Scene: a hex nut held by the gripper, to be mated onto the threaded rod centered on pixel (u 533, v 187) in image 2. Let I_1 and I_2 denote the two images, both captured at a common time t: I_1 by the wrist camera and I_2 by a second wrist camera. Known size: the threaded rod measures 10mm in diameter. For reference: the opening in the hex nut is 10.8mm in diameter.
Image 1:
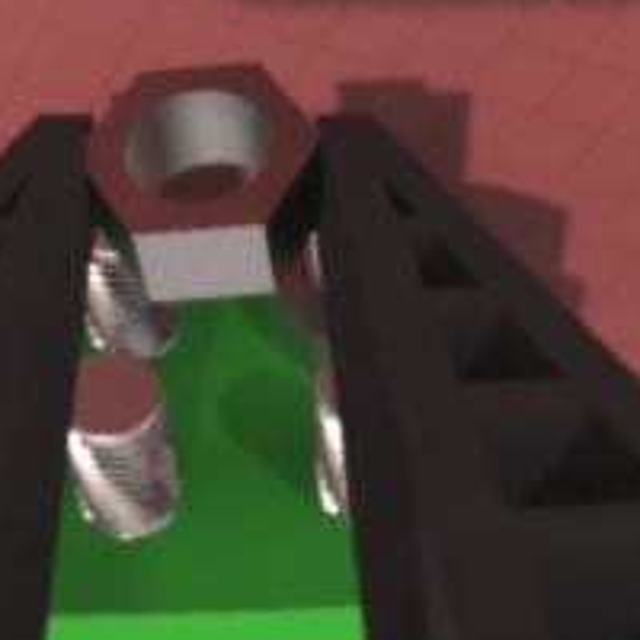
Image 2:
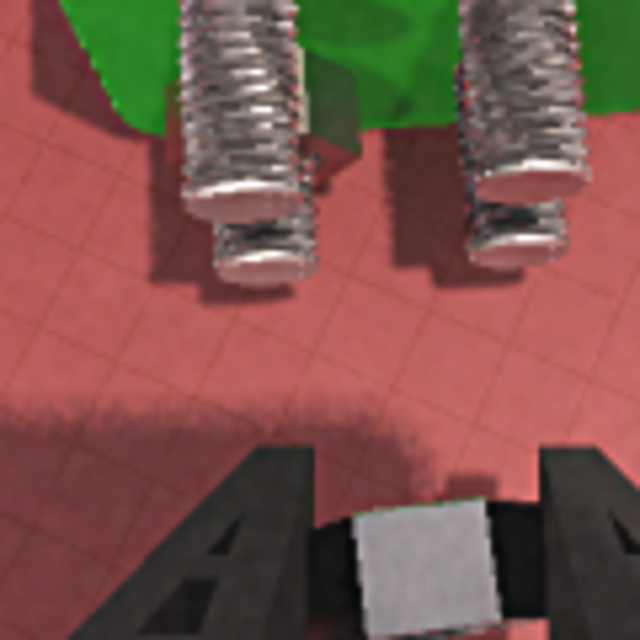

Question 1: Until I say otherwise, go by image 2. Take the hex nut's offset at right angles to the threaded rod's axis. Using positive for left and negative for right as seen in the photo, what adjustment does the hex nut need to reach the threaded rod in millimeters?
-10.9 mm

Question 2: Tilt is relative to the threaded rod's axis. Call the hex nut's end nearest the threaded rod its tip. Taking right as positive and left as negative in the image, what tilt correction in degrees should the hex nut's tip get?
4°
